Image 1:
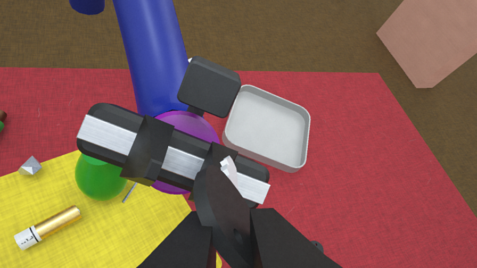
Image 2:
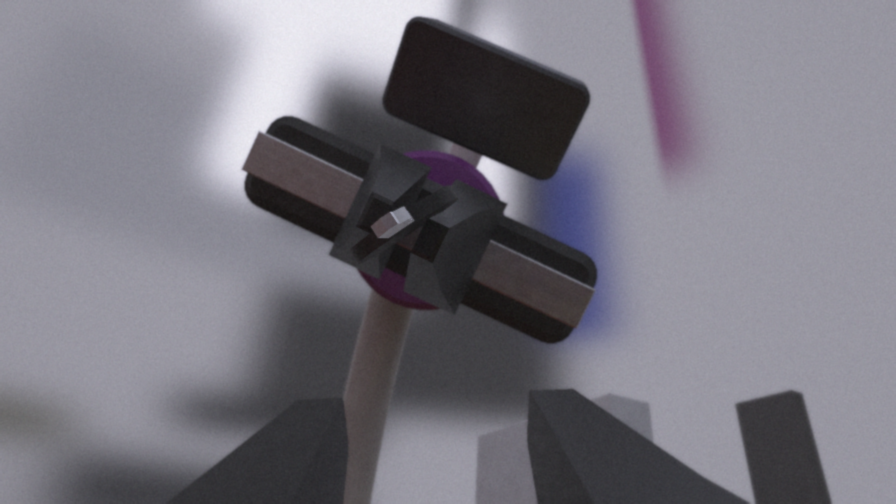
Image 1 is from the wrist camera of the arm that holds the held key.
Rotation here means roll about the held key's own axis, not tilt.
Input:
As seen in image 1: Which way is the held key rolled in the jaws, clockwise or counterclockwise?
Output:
Counterclockwise
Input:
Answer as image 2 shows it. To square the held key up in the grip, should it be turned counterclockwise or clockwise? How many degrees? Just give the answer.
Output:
31° counterclockwise
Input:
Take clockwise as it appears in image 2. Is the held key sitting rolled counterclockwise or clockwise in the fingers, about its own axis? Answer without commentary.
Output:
Clockwise
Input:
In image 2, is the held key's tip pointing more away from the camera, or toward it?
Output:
Toward
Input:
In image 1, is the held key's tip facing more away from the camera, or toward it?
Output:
Away
